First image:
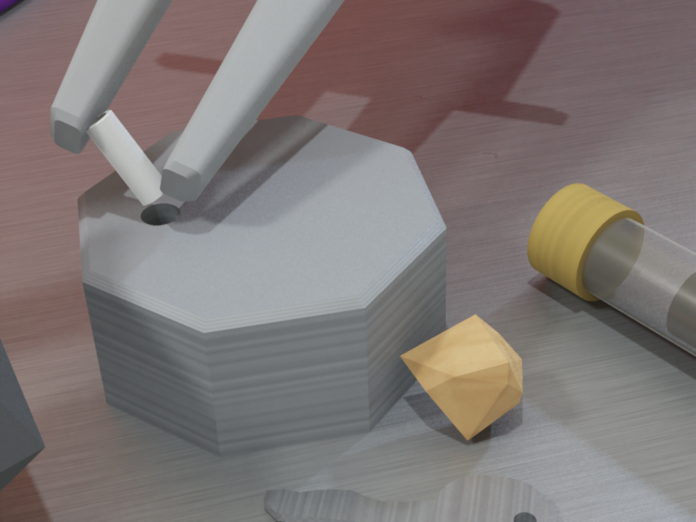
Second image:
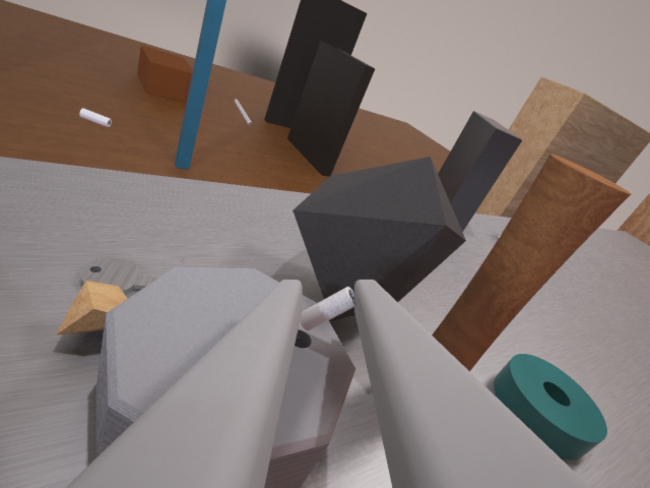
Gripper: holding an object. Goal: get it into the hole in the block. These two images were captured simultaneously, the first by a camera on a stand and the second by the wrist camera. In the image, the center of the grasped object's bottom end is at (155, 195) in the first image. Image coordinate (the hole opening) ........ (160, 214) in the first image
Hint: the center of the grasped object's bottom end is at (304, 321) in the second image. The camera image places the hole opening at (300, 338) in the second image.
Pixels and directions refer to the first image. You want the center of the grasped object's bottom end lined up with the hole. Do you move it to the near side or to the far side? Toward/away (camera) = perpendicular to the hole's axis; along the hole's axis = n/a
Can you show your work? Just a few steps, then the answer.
The first image: tip at (155, 195), hole at (160, 214)
The second image: tip at (304, 321), hole at (300, 338)
Let g be the gap along the axis, d the offset away from the first image's camera, and s the offset to the right in the first image
s ≈ -0.3 mm
In the first image it looks 3.7 mm out along the axis: 0.83 g + 0.55 d = 3.7
In the second image it looks 5.3 mm out along the axis: 0.74 g - 0.51 d - 0.44 s = 5.3
Solving: g = 5.7 mm, d = -1.9 mm
So: far side
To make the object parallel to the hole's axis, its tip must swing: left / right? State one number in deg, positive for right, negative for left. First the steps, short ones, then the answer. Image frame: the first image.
Tip at (155, 195)
10 mm back along its center line: (124, 154)
If it were straight, that would be at (149, 150)
The difference has a component of 25.4 px left
At about 5.36 px/mm, that's 25.4 / 5.36 = 4.7 mm
Its tail end leans asin(4.7 / 10) = 28° that way, so its tip points right
So: -28
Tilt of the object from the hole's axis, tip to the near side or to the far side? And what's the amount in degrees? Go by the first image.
near side, 17°
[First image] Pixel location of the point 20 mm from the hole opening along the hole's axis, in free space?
(147, 125)
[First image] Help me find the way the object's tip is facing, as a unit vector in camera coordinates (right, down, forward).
[0.55, 0.76, 0.35]
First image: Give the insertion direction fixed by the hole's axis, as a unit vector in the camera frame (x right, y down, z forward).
[0.04, 0.81, 0.59]
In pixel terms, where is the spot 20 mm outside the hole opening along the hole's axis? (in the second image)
(322, 292)
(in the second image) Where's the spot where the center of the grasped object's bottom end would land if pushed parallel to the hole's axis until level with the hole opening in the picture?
(298, 334)
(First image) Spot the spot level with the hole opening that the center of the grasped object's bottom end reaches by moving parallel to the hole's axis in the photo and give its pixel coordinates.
(159, 219)
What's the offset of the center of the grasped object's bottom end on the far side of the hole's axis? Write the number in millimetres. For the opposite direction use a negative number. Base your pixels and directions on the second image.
1.6
